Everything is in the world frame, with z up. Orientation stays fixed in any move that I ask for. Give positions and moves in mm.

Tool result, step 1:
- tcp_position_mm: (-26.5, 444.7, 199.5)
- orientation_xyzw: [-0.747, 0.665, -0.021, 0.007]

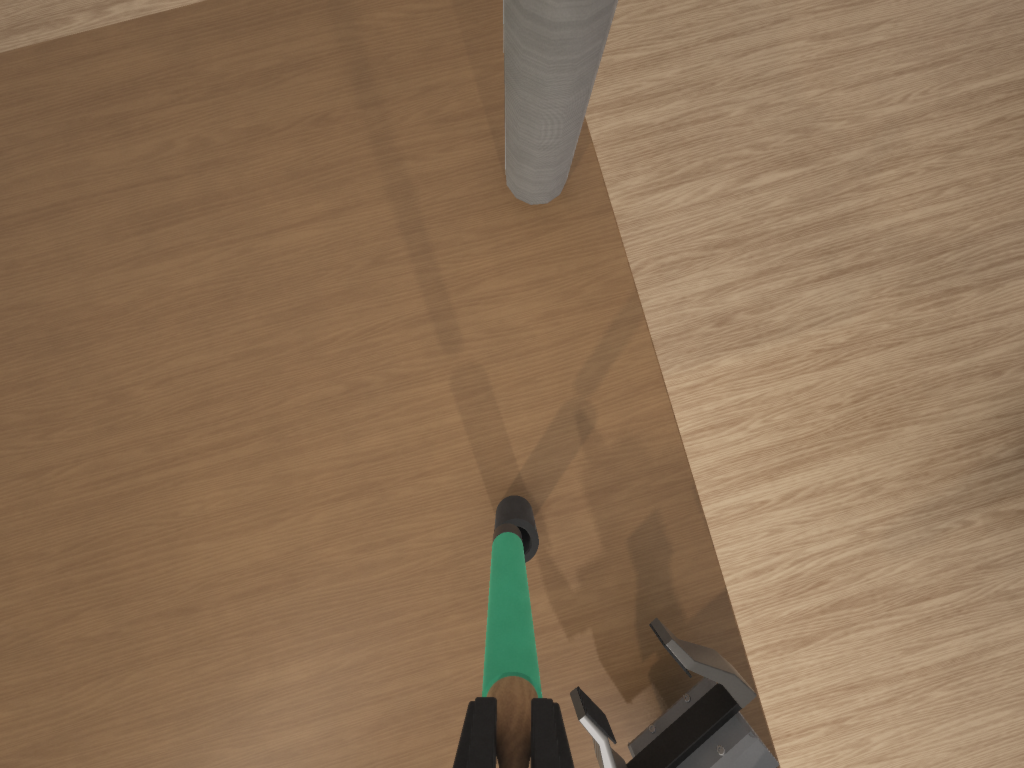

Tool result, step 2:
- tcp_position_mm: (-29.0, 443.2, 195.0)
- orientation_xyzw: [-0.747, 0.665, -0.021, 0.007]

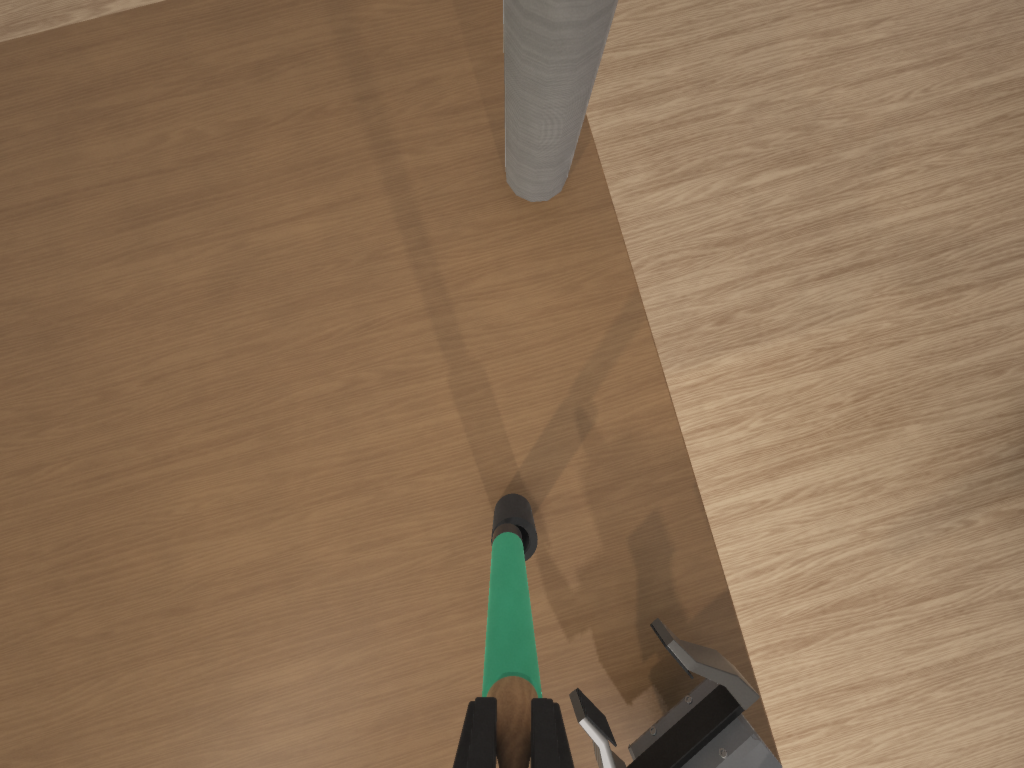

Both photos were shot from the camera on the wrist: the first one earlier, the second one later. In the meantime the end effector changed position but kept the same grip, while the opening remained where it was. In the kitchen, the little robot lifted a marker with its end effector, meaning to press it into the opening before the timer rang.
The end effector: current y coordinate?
443.2 mm

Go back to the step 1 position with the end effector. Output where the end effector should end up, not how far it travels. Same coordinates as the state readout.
(-26.5, 444.7, 199.5)
